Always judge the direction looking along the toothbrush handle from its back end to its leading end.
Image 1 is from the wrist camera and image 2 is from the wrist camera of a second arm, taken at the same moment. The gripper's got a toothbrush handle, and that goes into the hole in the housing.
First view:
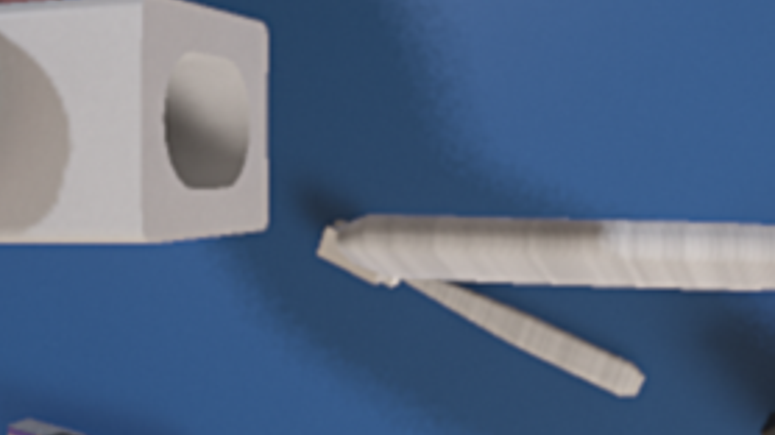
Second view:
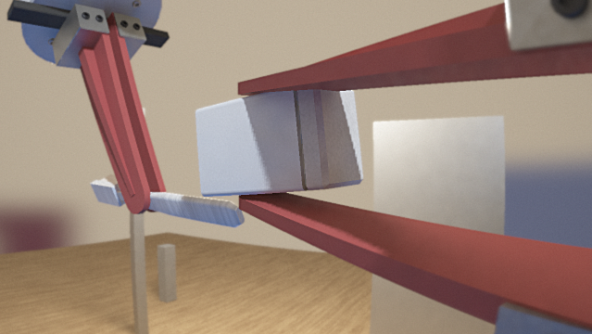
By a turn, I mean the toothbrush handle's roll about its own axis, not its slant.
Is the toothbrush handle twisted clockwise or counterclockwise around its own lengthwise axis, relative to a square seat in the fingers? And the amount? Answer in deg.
Clockwise, 25 deg
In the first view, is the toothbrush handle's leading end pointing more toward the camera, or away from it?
Away
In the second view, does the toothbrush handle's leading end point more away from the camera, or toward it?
Toward
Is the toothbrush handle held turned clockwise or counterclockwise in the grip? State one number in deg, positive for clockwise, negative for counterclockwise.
25
